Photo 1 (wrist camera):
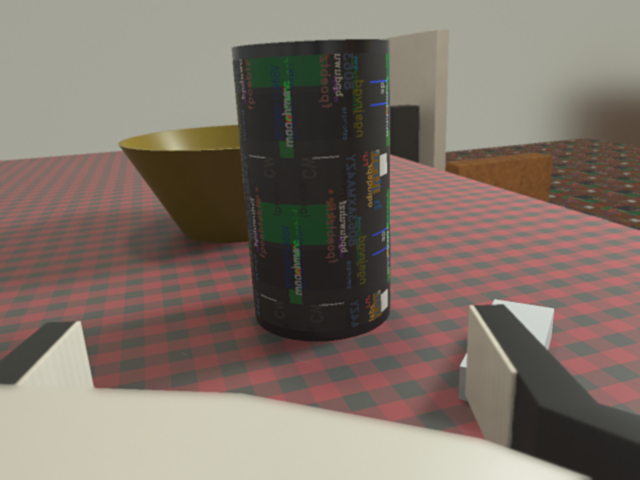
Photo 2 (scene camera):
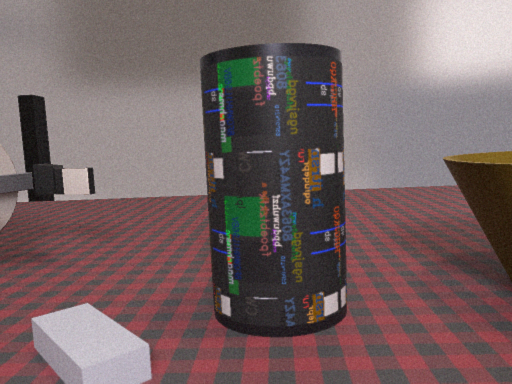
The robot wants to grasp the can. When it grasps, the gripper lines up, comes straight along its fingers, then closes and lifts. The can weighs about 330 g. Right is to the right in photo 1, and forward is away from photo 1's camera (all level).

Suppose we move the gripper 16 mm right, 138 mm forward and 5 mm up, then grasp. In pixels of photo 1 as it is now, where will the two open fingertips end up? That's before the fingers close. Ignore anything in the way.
(258, 184) and (420, 176)

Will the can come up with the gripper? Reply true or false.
false

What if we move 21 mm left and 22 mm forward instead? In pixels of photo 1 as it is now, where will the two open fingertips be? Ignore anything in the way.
(38, 317) and (347, 305)

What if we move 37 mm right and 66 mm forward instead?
(301, 245) and (532, 236)

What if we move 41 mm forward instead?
(154, 282) and (425, 271)

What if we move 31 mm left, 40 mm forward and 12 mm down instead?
(43, 331) and (306, 321)

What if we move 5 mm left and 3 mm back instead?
(53, 376) and (441, 361)

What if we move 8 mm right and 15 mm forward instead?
(157, 326) and (486, 313)
